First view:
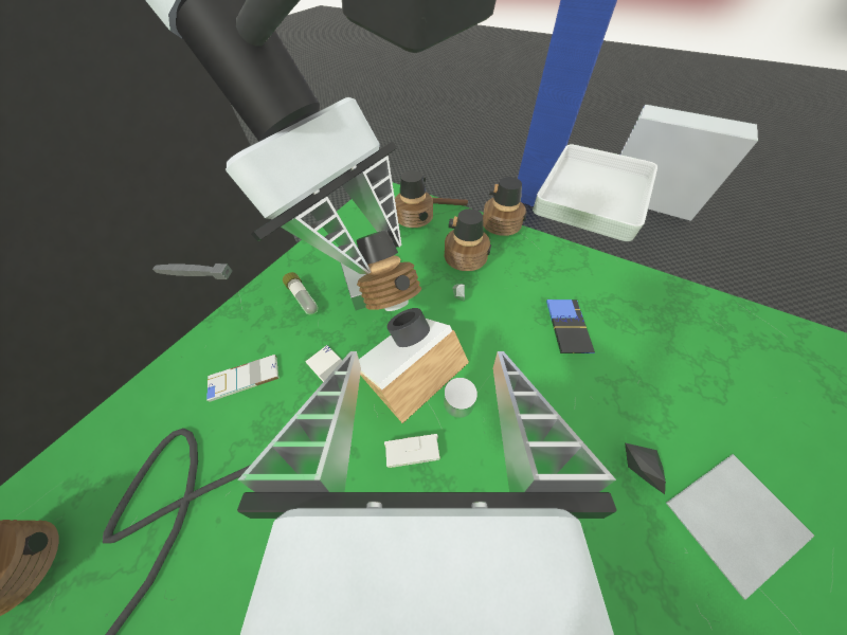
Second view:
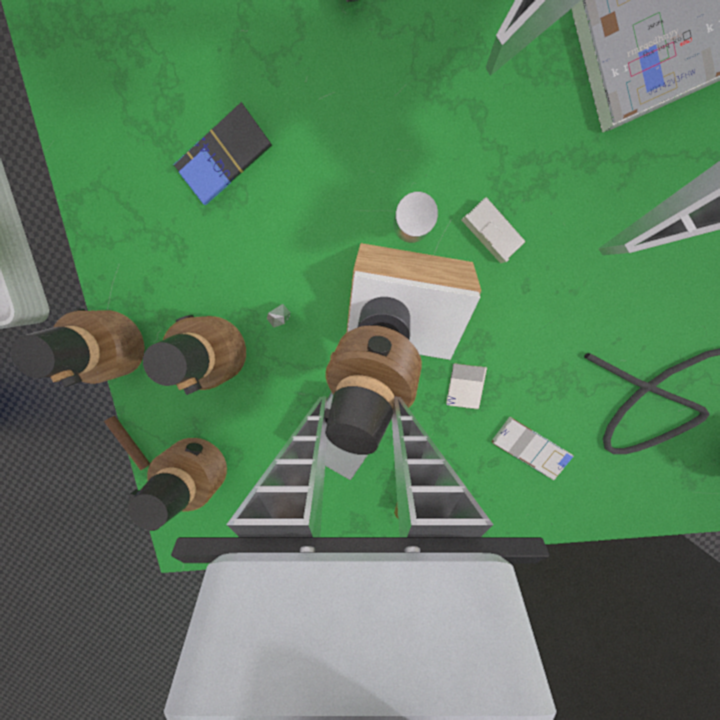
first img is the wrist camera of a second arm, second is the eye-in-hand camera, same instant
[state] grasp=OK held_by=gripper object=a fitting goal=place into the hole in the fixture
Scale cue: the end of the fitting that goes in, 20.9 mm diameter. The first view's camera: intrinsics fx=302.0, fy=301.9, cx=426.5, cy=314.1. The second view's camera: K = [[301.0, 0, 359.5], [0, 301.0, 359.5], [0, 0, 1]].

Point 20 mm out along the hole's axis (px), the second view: x=380, y=358
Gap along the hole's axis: 13.4 mm
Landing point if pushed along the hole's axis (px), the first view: x=403, y=318
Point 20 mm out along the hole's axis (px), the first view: x=393, y=299
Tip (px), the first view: x=396, y=305
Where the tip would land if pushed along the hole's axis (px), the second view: x=383, y=335
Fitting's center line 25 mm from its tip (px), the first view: x=386, y=278
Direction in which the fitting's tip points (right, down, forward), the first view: [0.29, 0.89, 0.35]
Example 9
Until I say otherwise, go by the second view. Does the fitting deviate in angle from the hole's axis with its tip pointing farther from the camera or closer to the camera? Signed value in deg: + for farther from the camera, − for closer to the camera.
-0.1
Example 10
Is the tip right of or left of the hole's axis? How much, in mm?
0.1 mm right
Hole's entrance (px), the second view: x=383, y=335
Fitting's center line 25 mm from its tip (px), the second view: x=370, y=381
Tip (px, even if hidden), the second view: x=381, y=350
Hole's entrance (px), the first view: x=403, y=318
